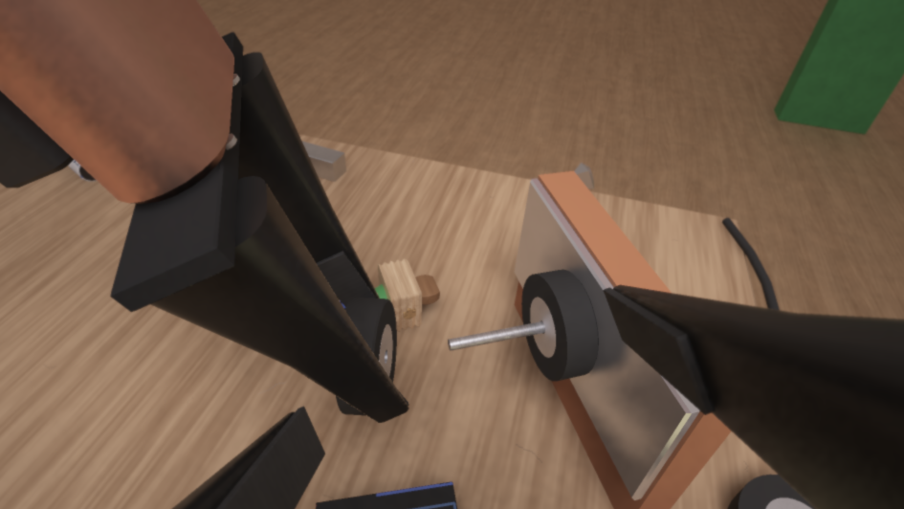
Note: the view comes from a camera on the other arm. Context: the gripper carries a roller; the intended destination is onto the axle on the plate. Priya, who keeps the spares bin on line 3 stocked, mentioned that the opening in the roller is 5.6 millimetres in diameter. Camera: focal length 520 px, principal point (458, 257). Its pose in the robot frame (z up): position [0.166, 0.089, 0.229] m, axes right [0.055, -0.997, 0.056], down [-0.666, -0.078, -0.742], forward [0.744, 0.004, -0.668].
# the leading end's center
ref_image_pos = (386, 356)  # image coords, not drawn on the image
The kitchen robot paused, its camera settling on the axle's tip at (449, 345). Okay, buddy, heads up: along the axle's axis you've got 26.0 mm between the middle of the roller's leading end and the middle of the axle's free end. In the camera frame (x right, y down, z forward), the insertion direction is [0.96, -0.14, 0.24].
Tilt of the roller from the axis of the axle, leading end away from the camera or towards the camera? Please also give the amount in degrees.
towards, 16°

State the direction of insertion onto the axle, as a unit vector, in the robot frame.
[0.33, -0.94, 0.00]

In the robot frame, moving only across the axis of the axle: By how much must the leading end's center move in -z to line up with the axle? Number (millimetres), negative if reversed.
-2

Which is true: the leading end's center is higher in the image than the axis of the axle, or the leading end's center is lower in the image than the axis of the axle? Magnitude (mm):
0 mm

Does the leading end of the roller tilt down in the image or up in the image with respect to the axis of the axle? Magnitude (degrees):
down, 14°

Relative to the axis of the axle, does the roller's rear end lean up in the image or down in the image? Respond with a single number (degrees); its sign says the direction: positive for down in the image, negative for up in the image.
-14

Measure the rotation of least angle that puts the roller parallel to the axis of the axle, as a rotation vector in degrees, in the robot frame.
[4, 1, 21]
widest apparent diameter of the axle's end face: 12 px
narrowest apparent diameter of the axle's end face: 2 px
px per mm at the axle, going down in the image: 2.5
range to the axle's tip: 21.8 cm
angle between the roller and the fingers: 74°
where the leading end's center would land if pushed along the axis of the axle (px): (448, 344)
